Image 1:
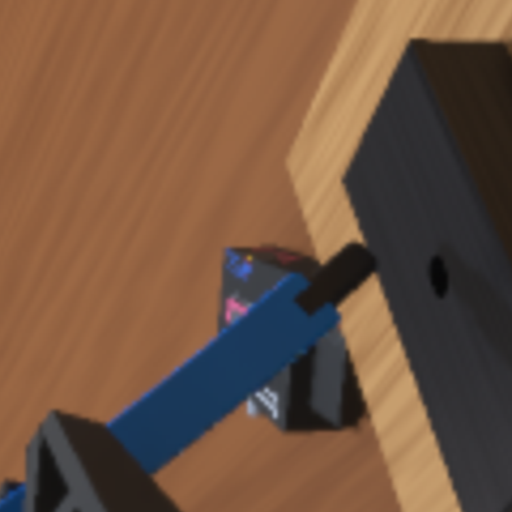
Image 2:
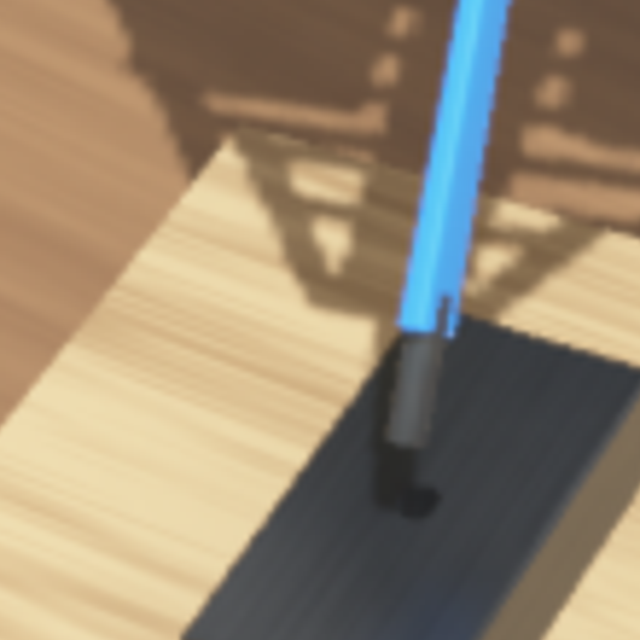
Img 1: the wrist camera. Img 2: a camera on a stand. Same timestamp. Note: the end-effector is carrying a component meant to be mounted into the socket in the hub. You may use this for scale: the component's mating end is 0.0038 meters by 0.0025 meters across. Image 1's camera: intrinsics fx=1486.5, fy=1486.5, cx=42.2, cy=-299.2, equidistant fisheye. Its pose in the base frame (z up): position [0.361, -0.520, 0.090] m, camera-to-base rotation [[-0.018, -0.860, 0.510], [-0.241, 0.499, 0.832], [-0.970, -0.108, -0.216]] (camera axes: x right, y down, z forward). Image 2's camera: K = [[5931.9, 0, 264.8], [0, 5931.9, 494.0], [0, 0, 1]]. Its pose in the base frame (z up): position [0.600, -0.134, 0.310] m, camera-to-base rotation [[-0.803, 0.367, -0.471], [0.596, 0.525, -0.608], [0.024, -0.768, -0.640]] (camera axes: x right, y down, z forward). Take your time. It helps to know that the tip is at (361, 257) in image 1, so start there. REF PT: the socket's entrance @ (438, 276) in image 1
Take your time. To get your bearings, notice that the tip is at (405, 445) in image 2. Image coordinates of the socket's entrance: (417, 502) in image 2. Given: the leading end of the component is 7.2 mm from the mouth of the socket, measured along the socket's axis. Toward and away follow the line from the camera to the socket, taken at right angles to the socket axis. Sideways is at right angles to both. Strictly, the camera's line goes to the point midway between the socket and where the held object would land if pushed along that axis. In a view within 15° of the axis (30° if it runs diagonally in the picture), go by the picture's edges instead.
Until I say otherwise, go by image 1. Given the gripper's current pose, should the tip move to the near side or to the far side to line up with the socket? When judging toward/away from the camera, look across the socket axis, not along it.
Near side
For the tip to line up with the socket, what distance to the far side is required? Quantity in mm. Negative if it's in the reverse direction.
-1.2
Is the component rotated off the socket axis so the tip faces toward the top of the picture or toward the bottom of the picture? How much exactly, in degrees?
Up, 25°
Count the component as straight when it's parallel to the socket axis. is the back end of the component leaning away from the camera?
no
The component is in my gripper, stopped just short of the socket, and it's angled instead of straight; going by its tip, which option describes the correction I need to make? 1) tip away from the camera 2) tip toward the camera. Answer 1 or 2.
2
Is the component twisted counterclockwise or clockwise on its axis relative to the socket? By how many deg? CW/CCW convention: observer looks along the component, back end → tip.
Unclear from this view: probably between 27° clockwise and 10° counterclockwise. A closer look or another angle would help.
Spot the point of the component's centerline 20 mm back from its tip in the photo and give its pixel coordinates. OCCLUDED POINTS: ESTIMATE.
(238, 362)
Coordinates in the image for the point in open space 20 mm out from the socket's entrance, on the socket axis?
(232, 283)
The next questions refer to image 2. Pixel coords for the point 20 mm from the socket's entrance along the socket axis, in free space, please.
(428, 293)
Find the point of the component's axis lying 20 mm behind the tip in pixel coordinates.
(452, 181)
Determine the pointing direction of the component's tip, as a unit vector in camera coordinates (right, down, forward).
[-0.17, 0.98, 0.02]
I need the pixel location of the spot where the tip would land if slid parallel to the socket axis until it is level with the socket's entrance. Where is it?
(402, 518)
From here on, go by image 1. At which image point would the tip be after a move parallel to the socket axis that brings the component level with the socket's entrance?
(432, 255)
